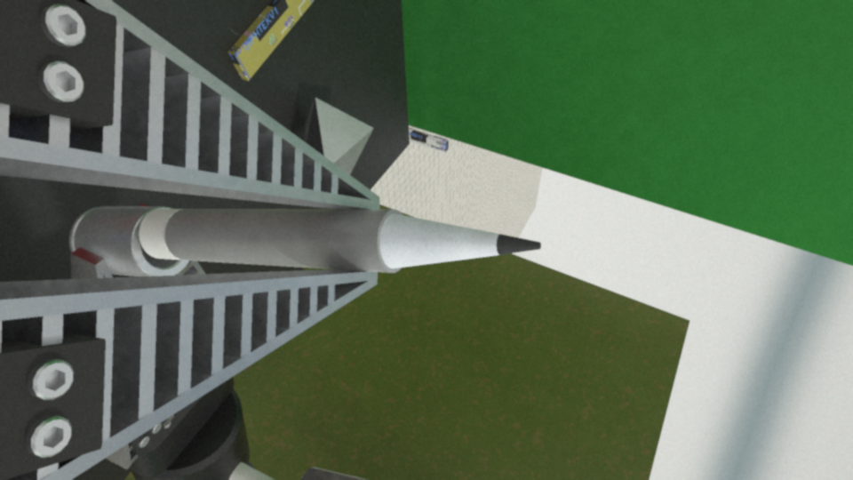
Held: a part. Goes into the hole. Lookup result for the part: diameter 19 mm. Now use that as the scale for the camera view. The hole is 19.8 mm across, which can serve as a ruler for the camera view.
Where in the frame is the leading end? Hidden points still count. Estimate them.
(160, 233)
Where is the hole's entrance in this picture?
(165, 242)
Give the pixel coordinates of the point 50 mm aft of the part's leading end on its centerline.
(258, 236)
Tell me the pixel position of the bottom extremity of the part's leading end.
(159, 255)
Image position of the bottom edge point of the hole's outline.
(164, 267)
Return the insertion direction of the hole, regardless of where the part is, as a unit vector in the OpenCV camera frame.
[-0.89, -0.03, 0.45]
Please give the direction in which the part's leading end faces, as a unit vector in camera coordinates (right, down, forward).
[-0.89, -0.03, 0.45]
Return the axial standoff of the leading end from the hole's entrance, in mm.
1.8 mm
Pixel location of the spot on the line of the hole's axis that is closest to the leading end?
(168, 242)
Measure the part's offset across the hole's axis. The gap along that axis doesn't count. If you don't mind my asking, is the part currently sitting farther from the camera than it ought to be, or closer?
closer
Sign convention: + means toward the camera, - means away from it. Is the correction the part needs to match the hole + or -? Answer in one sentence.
The correction is -.
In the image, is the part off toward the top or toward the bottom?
Top
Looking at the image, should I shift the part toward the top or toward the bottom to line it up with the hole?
Shift it toward the bottom of the image.
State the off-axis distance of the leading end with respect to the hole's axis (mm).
5.0 mm
